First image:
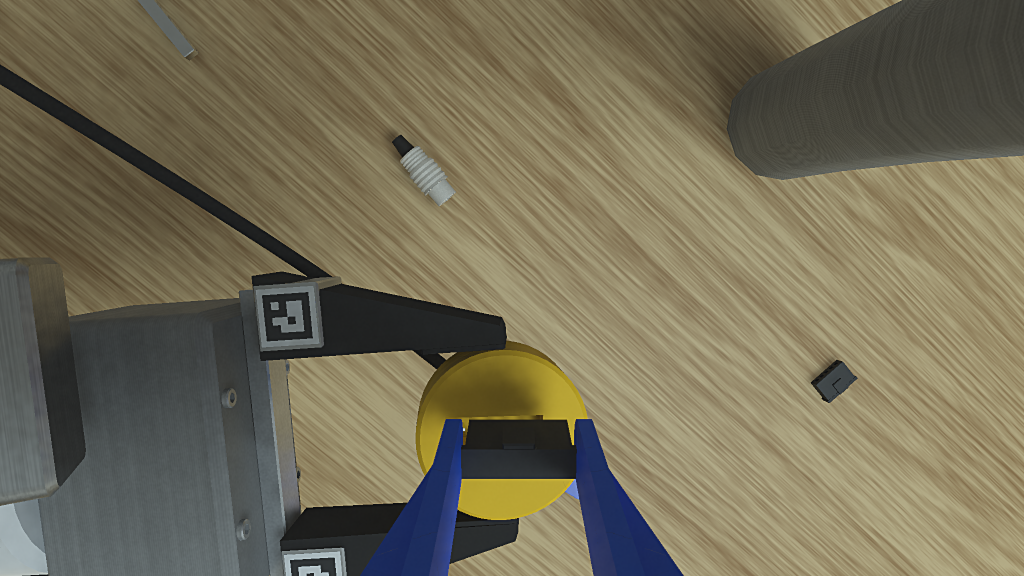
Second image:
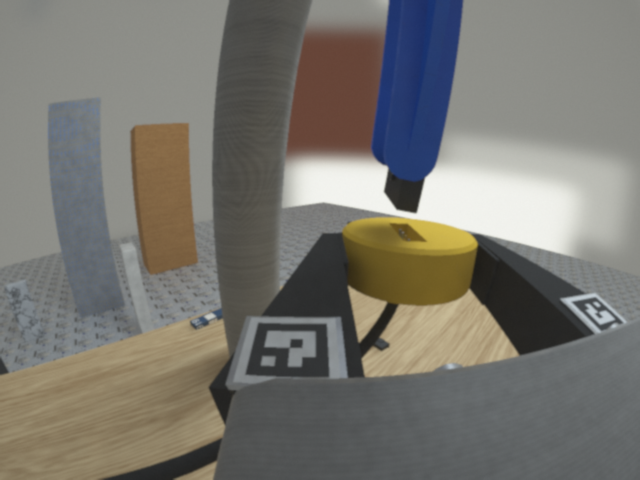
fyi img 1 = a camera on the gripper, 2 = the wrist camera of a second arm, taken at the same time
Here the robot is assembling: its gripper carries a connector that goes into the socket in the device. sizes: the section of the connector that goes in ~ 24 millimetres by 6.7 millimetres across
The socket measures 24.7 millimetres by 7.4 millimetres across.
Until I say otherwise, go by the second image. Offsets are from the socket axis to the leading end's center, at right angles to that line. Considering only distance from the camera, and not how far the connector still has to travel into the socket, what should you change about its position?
Move it closer to the camera

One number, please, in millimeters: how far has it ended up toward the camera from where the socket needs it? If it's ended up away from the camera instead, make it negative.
-3.9 mm

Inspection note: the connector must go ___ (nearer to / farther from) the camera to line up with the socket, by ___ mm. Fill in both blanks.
Nearer to, 3.9 mm

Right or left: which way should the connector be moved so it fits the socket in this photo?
right

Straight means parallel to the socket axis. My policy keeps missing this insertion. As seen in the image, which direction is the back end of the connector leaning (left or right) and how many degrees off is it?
Right, 9 degrees

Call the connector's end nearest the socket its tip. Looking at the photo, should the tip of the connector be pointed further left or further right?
It should be pointed further right.

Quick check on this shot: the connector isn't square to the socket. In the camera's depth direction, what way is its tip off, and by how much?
Away from the camera, 5°

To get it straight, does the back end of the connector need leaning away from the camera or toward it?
Away from the camera
